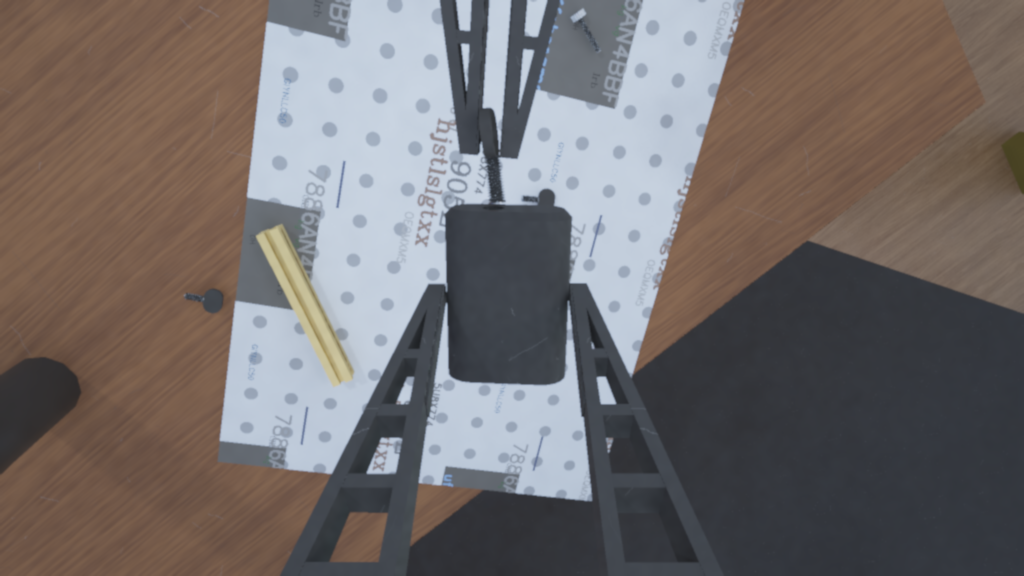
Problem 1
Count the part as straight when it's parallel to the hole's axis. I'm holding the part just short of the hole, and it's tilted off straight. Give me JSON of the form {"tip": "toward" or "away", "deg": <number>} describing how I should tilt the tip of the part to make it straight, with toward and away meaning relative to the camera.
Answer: {"tip": "away", "deg": 6}
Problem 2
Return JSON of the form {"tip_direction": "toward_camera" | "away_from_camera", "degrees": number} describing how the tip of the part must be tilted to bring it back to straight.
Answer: {"tip_direction": "away_from_camera", "degrees": 6}
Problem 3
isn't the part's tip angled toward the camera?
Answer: yes
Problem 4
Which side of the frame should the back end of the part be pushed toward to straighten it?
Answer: Right
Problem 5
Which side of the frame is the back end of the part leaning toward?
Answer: Left
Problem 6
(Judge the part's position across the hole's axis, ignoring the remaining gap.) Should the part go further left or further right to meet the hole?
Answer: left
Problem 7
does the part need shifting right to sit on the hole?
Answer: no
